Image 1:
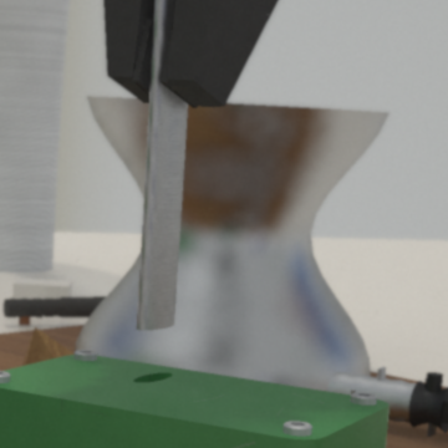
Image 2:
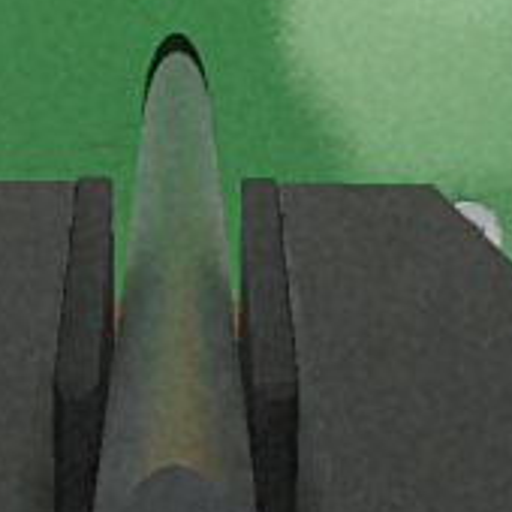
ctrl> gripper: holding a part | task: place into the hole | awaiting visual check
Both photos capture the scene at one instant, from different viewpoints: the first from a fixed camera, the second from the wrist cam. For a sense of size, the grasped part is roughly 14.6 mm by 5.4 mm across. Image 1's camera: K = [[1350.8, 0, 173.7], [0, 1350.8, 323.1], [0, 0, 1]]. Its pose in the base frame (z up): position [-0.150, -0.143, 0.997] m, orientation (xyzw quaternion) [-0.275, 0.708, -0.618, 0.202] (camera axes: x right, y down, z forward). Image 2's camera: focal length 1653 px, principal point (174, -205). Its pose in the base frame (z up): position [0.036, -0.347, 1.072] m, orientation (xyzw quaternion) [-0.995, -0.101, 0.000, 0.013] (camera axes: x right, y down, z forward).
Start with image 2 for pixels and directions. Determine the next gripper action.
It's lined up and straight, so slide it straight in.
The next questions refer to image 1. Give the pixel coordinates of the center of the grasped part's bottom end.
(155, 326)
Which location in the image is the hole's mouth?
(153, 377)
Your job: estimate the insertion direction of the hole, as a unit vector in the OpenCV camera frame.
[-0.05, 0.99, 0.16]
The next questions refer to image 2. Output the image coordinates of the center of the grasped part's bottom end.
(177, 151)
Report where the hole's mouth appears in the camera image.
(176, 124)
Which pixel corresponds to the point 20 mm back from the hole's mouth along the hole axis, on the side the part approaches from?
(177, 174)
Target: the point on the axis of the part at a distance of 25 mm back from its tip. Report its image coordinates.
(176, 232)
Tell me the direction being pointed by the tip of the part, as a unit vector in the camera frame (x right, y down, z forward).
[0.00, 0.02, 1.00]
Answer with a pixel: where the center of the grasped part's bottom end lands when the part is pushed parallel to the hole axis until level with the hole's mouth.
(176, 124)
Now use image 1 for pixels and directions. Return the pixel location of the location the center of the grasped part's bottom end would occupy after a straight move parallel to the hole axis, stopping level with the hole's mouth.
(153, 377)
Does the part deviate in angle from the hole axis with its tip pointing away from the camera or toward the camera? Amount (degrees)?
0°
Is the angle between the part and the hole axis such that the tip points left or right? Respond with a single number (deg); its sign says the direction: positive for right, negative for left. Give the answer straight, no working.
0
